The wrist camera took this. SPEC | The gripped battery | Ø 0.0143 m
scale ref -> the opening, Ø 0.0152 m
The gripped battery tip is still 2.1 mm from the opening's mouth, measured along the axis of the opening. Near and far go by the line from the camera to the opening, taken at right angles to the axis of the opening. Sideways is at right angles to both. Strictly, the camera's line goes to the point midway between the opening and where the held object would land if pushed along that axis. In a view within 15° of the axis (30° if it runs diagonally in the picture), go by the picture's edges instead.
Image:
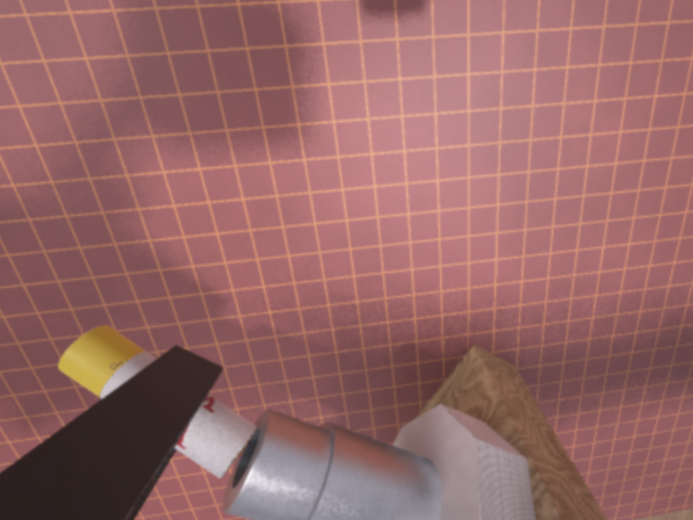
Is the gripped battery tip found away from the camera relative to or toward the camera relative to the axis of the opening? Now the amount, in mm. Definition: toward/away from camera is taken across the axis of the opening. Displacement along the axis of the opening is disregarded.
1 mm toward
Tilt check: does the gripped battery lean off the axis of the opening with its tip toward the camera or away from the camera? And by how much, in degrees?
11° toward
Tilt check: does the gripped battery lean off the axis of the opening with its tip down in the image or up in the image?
down
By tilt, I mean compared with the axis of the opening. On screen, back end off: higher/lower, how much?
Higher, 14°
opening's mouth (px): (246, 456)
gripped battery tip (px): (240, 452)
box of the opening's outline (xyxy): [232, 427, 260, 488]
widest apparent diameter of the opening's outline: 66 px
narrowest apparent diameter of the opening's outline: 10 px
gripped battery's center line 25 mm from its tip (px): (163, 400)
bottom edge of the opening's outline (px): (232, 488)
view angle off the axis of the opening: 80°
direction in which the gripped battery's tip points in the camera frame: [0.82, 0.58, 0.02]
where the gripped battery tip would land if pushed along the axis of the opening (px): (247, 454)
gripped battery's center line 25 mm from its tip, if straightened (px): (143, 422)
